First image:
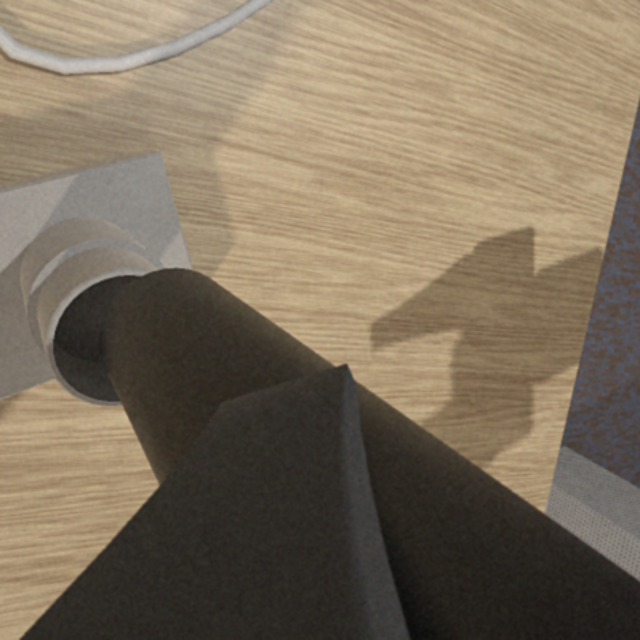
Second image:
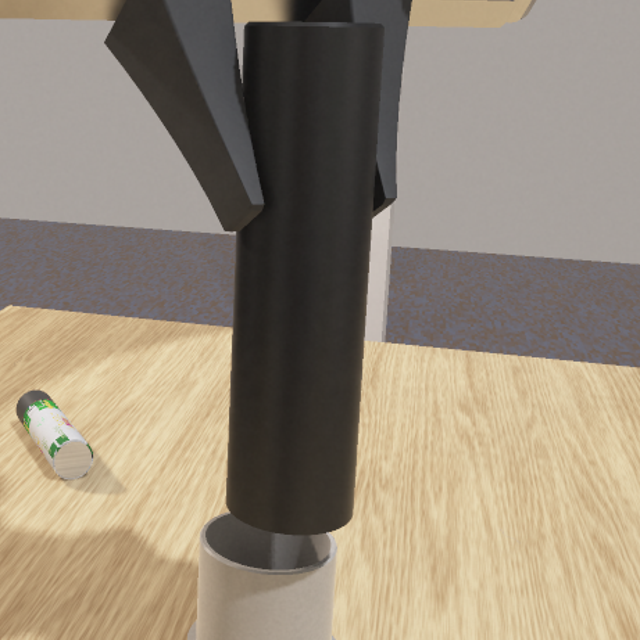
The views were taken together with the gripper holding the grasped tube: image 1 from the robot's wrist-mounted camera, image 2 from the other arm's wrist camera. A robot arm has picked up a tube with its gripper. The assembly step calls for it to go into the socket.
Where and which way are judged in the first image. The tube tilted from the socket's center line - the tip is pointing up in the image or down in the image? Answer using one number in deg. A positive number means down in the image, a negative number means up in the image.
0
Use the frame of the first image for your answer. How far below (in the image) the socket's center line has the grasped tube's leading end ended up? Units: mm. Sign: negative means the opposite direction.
-3.4
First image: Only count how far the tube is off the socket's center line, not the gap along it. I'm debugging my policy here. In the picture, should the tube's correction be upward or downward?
Downward
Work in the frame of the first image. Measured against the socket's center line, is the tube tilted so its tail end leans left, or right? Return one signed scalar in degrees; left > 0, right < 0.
0
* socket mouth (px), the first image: (125, 338)
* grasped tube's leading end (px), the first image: (170, 333)
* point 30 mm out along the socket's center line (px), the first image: (160, 396)
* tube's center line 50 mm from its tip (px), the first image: (276, 458)
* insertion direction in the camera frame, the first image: [-0.50, -0.15, 0.85]
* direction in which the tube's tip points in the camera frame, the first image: [-0.50, -0.15, 0.85]
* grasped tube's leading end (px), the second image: (288, 505)
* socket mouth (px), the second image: (267, 538)
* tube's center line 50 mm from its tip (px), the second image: (301, 269)
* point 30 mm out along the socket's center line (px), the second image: (274, 406)
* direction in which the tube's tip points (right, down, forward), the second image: [-0.02, 0.98, 0.19]
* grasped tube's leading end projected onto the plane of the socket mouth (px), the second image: (286, 554)
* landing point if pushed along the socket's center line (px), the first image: (156, 317)
